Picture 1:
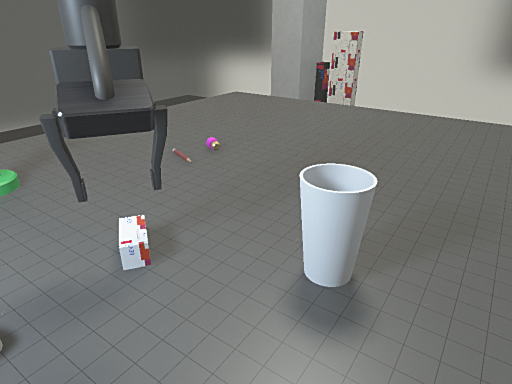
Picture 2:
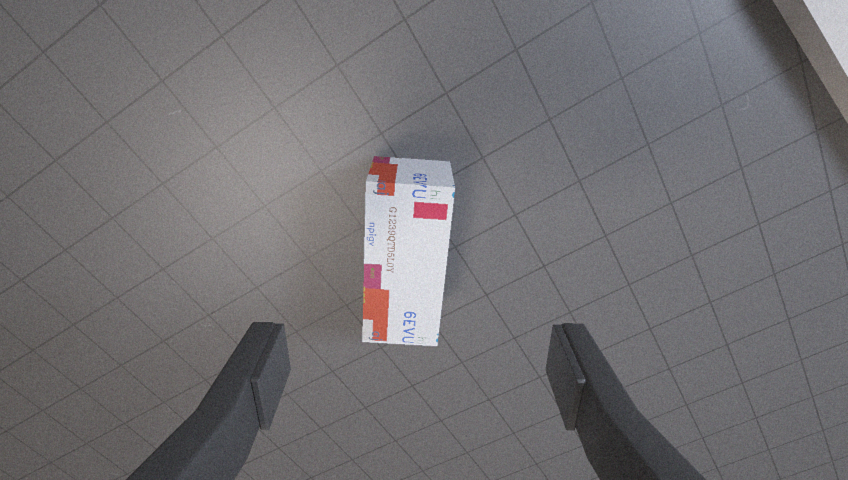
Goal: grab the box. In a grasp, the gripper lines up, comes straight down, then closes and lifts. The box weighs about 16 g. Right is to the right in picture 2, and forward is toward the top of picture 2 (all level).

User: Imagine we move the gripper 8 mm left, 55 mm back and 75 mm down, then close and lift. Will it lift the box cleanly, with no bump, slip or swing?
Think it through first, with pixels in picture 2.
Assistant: Open fingertips: (327, 334) and (476, 335)
Their height above the table: 8 mm
Way in: clear.
Between the pads: nothing. They close 4 mm to the side of it.
Answer: No

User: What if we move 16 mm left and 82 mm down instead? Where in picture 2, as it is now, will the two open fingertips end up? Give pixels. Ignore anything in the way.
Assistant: (299, 219) and (461, 220)
